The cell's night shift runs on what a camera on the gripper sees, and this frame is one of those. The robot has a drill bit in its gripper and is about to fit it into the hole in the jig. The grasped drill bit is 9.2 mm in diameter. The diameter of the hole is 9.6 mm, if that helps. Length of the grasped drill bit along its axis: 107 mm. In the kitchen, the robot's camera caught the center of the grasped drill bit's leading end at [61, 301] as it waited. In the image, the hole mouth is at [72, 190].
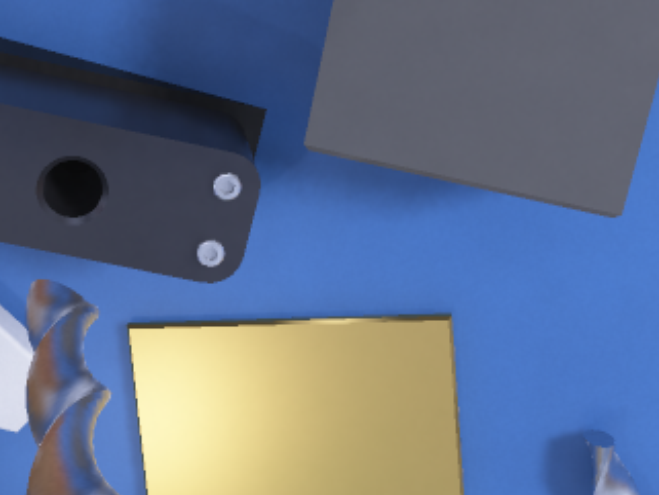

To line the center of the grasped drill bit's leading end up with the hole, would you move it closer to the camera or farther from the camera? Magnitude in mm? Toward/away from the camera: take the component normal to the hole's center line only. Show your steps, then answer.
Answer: Leading end at [61, 301], hole at [72, 190]
Gap along the axis ≈ 45.1 mm
Pushed straight in, it lands at [75, 196]
Its miss has a component of 5.2 px farther from the camera
Scale that way ≈ 5.98 px/mm
Offset = 5.2 / 5.98 = 0.9 mm
=> 0.9 mm closer
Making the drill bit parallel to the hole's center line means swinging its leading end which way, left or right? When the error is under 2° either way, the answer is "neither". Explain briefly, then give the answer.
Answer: Leading end at [61, 301]
30 mm back along its center line: [69, 406]
If it were straight, that would be at [47, 407]
The difference has a component of 21.2 px right
At about 9.5 px/mm, that's 21.2 / 9.5 = 2.2 mm
Its back end leans asin(2.2 / 30) = 4° that way, so its leading end points left
=> right
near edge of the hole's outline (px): [76, 162]
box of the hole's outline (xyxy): [42, 161, 102, 219]
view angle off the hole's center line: 17°
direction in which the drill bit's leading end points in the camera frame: [-0.11, -0.26, 0.96]
